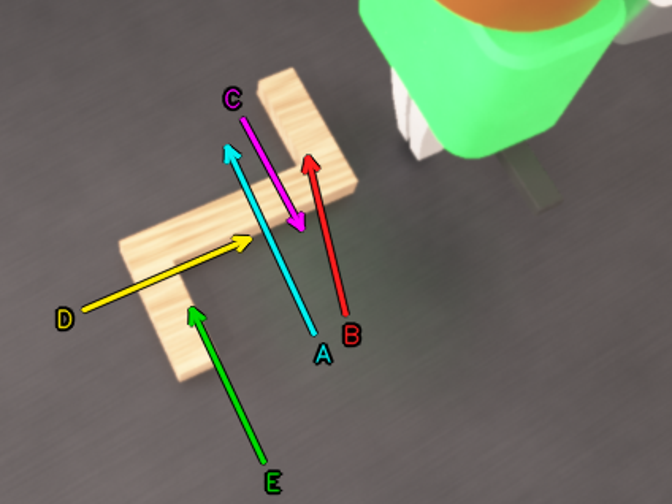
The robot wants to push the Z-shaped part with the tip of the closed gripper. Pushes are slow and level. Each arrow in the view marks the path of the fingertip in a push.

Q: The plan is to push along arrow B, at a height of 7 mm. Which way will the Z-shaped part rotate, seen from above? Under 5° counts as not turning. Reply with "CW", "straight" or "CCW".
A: CCW
